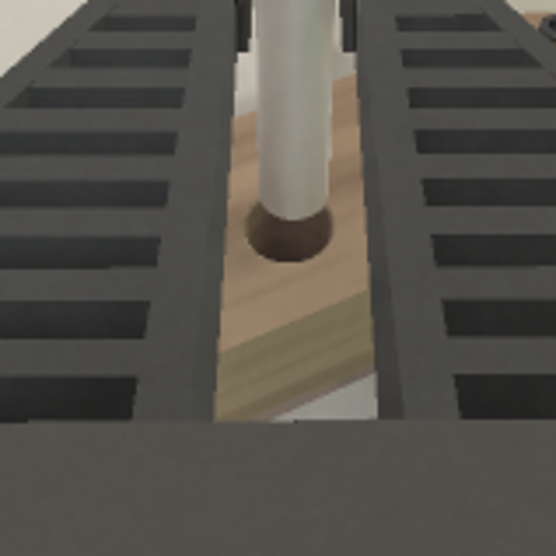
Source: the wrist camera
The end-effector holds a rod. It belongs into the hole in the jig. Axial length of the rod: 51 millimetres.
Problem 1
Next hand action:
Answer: It's lined up and straight, so push it straight in.
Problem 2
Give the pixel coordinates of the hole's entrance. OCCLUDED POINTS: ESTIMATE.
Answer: [288, 225]
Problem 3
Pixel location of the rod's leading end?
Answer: [293, 193]
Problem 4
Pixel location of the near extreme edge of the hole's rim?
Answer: [288, 261]
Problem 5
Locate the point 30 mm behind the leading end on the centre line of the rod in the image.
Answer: [295, 12]
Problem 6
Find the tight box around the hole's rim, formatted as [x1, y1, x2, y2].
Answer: [245, 190, 331, 261]
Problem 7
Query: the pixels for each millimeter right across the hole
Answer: 8.2
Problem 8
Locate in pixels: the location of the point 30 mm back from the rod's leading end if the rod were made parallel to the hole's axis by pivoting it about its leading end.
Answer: [292, 12]
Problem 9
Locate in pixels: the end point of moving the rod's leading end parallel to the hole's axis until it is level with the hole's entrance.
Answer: [293, 229]
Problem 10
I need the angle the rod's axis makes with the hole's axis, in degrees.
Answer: 0.5°
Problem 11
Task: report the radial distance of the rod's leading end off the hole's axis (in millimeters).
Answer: 0.9 mm
